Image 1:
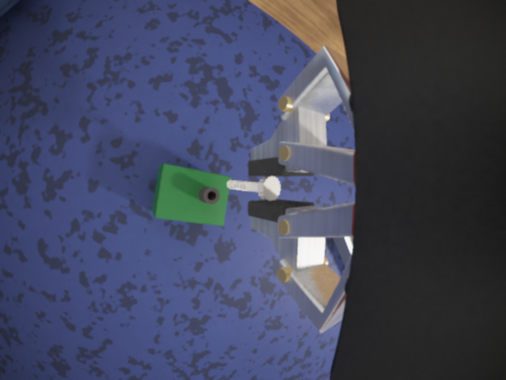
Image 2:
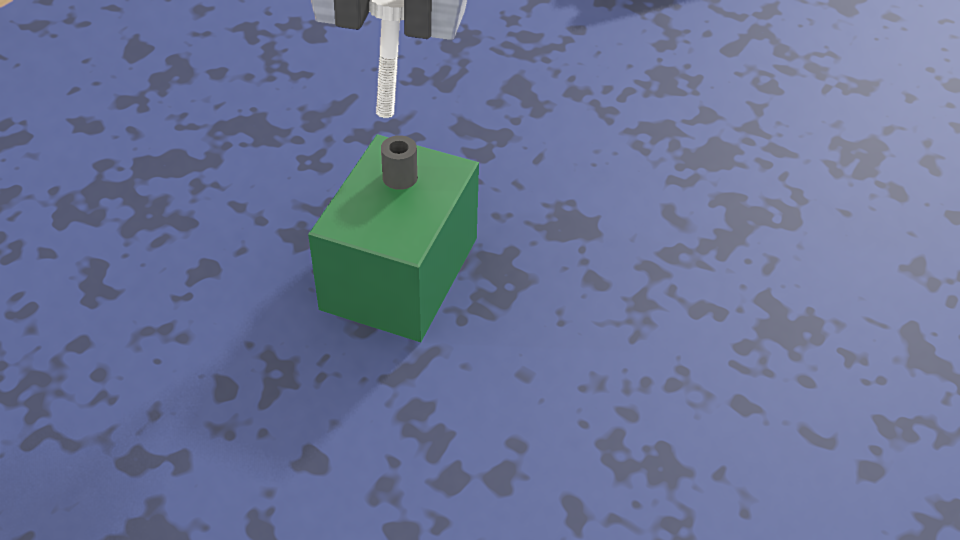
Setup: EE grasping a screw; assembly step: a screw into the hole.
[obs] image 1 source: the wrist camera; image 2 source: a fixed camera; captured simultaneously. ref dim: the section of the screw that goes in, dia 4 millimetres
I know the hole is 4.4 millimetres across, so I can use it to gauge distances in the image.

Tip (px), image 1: x=230, y=184
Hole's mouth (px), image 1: x=211, y=195
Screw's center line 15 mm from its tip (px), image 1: x=250, y=186
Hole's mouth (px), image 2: x=398, y=147
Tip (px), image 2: x=384, y=113
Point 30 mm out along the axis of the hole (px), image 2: x=393, y=34
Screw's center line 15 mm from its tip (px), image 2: x=388, y=53
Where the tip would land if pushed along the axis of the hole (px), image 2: x=385, y=119
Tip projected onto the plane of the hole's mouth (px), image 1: x=228, y=184
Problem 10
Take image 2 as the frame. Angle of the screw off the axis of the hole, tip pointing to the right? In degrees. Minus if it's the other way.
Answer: -6
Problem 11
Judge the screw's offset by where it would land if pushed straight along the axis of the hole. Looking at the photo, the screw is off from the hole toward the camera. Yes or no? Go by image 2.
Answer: No
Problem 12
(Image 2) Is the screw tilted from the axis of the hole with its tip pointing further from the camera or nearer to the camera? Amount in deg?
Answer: 11° nearer
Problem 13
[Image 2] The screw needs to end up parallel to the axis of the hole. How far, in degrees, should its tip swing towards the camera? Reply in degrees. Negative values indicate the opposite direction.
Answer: -11
